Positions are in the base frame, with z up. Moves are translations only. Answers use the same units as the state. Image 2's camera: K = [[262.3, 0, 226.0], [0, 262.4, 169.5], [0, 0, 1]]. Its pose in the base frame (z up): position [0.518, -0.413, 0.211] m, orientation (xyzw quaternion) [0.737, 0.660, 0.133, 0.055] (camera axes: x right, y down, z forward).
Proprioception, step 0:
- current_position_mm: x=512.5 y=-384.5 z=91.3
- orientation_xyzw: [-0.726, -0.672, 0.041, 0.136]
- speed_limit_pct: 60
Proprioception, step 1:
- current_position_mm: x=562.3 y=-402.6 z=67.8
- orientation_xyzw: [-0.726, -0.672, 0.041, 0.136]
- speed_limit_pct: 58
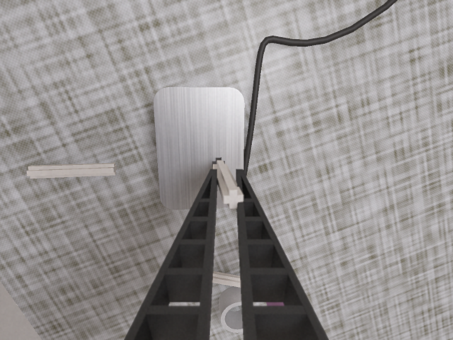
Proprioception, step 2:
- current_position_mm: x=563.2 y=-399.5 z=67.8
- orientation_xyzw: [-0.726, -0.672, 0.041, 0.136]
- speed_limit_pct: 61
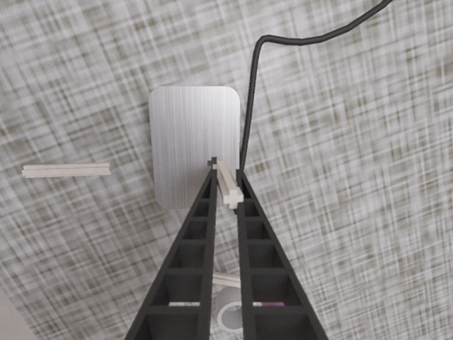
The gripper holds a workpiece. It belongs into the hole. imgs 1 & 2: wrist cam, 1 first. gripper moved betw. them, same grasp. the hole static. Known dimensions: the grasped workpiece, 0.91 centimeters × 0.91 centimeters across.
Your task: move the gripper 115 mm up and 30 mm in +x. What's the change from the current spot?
x=30.0 y=0.0 z=115.0
